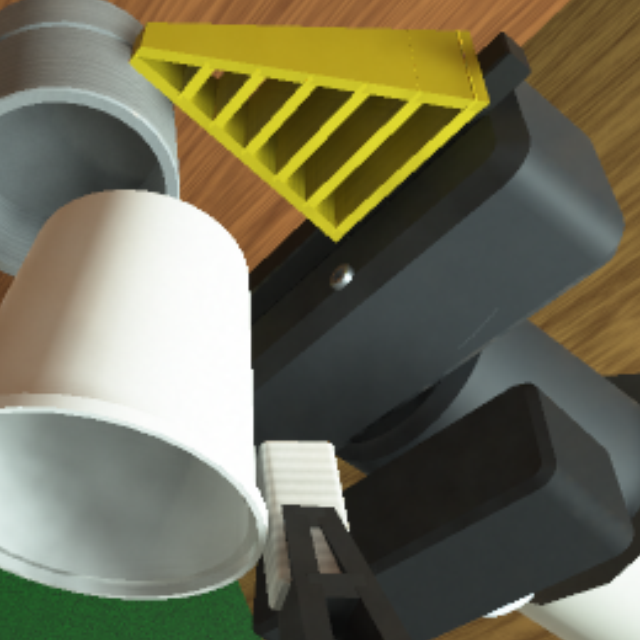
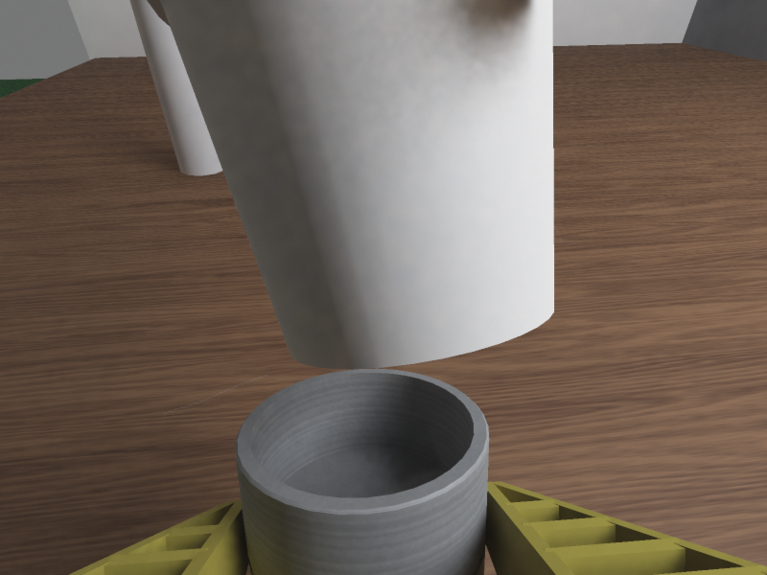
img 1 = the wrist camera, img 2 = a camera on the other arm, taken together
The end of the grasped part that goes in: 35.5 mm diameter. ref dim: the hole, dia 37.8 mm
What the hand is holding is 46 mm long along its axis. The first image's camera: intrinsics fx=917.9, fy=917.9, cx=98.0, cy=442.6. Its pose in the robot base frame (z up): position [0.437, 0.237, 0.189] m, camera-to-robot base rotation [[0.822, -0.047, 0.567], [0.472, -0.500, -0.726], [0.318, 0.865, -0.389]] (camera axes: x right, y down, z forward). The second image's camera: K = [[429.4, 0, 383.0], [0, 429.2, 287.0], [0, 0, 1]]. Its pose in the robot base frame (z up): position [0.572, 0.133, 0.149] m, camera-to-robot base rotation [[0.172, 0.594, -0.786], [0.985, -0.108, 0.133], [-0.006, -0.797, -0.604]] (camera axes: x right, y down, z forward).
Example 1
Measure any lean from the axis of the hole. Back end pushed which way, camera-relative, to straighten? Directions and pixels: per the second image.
Toward the camera.
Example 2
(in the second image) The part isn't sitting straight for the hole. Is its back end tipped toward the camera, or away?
Away
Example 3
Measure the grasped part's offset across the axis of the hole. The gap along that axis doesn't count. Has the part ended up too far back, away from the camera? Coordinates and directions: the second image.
No
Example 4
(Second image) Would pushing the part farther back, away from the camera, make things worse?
No
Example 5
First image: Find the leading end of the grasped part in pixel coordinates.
(139, 276)
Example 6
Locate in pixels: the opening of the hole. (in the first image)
(60, 197)
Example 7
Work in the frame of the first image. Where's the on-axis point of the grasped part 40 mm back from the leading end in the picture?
(91, 480)
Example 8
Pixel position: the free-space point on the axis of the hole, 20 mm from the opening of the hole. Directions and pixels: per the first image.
(56, 273)
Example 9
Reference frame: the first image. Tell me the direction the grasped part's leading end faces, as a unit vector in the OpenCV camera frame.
[0.19, -0.81, 0.55]
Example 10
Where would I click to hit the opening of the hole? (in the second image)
(363, 420)
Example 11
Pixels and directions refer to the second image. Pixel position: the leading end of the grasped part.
(417, 321)
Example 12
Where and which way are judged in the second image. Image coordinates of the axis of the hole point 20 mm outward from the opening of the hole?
(358, 310)
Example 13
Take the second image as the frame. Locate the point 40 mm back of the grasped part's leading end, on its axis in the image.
(361, 16)
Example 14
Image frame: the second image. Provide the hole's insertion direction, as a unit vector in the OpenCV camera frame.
[0.03, 0.97, 0.24]
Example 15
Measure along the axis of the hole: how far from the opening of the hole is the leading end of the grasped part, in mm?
21 mm
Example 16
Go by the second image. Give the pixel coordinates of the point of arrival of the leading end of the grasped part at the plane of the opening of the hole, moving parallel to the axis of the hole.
(419, 456)
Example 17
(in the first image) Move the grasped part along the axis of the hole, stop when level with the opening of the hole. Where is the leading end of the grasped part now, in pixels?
(136, 194)
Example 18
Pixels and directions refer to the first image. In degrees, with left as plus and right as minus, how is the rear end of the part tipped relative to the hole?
+11°
